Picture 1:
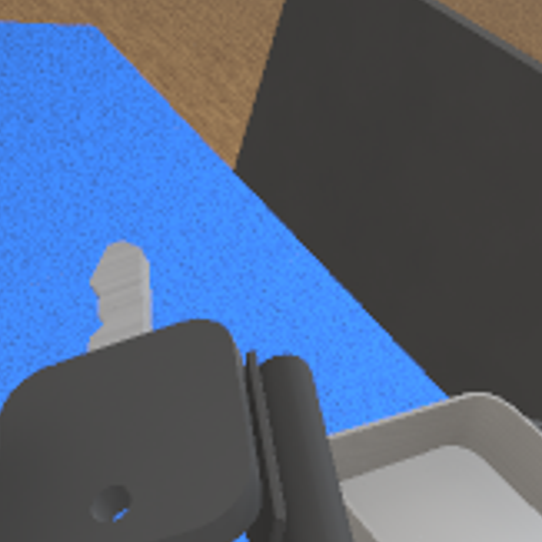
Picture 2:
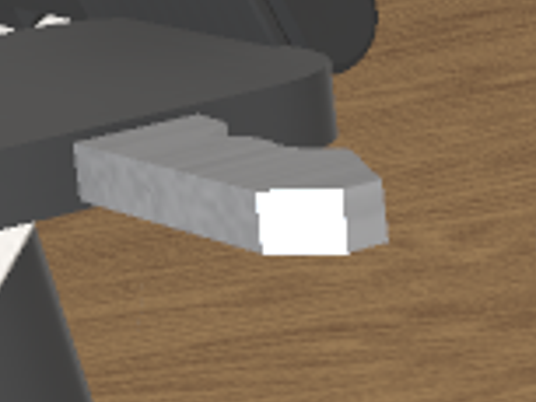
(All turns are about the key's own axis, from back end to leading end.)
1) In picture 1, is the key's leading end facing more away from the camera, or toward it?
away

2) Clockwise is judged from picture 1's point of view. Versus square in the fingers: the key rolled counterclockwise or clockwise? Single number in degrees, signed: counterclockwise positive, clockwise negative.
24

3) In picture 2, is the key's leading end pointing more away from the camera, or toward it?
toward
